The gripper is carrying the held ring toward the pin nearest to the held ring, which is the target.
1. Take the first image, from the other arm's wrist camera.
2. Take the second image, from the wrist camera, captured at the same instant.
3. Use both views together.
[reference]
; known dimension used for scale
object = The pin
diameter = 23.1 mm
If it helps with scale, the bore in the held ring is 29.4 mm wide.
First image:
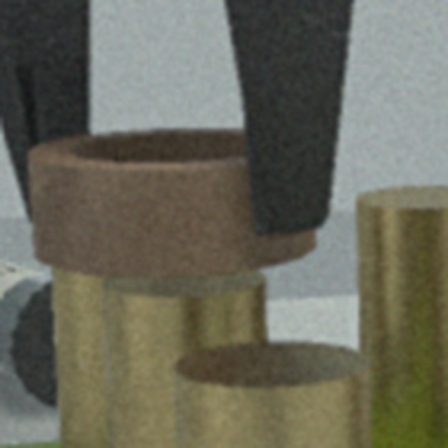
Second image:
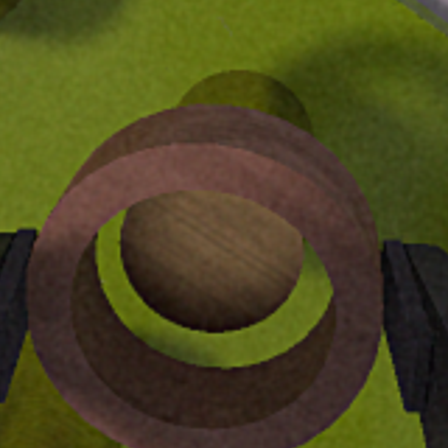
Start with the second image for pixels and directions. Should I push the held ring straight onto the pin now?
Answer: Yes. It's lined up and straight, so guide it straight on.
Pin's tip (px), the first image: [184, 279]
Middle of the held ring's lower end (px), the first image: [175, 249]
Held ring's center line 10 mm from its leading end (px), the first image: [173, 179]
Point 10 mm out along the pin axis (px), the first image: [181, 209]
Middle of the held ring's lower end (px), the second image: [216, 261]
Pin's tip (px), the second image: [211, 250]
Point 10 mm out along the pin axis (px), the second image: [202, 284]
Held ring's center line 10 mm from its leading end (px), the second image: [206, 297]
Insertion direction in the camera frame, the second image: [0.08, -0.41, 0.91]
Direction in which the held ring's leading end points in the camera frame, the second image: [0.08, -0.41, 0.91]
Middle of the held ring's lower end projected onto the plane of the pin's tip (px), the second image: [219, 247]
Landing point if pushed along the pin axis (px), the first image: [176, 279]
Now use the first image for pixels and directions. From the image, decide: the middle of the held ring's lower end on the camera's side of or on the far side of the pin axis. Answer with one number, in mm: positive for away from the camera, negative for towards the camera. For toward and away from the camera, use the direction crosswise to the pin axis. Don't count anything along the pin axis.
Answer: +0.5
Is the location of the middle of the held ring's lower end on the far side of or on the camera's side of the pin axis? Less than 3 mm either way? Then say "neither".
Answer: neither
